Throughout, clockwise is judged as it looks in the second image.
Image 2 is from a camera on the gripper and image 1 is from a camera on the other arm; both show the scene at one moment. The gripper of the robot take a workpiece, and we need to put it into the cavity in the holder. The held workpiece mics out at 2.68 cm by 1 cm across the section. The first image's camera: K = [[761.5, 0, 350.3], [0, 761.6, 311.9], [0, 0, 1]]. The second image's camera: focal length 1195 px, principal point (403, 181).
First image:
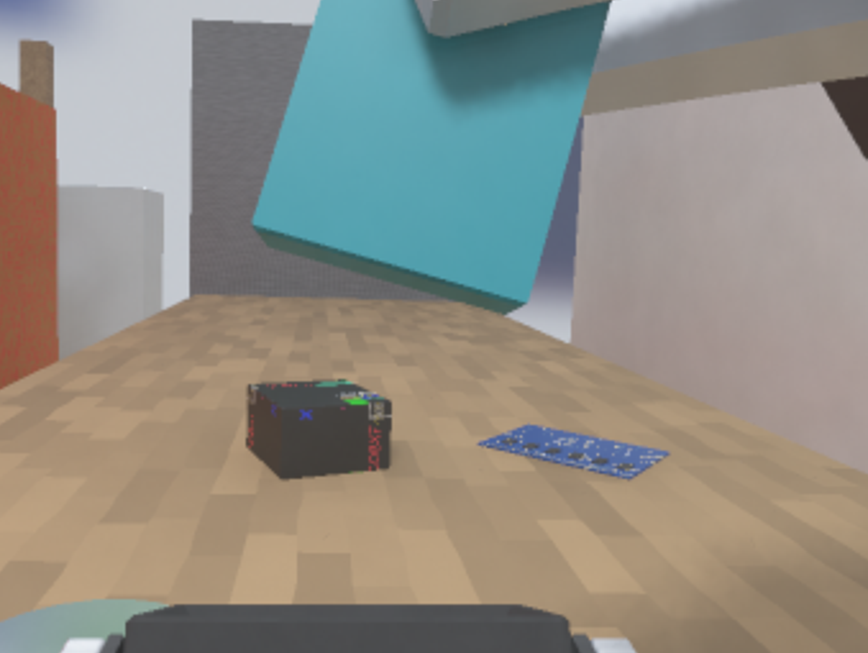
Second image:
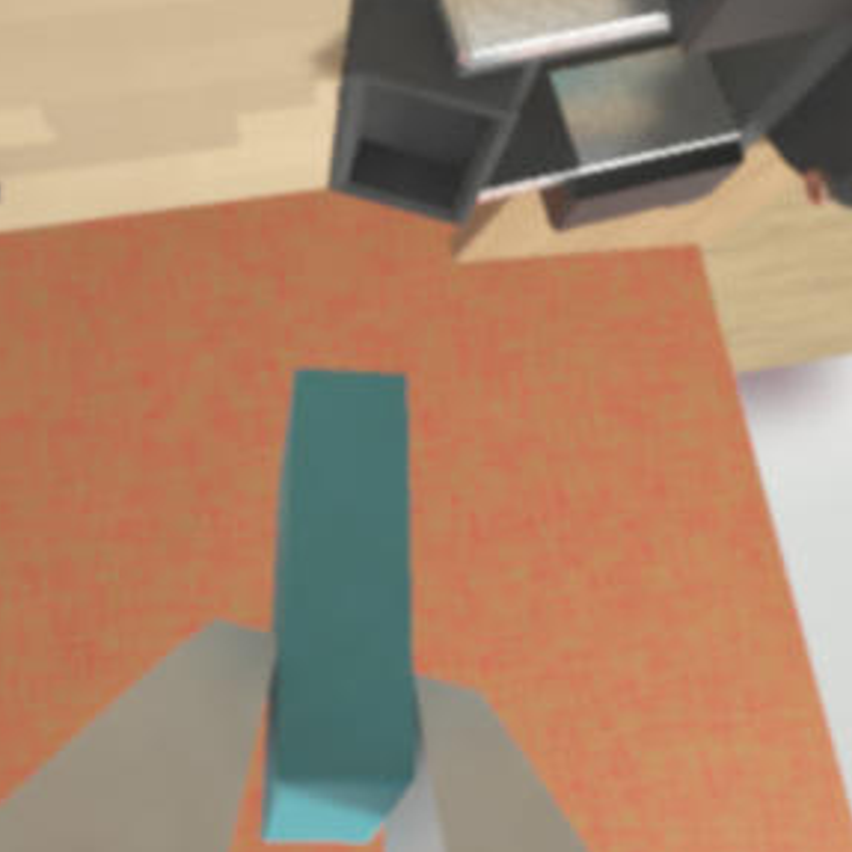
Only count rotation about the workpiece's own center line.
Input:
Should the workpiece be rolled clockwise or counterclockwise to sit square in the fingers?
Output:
clockwise
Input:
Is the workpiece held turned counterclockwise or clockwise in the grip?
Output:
counterclockwise
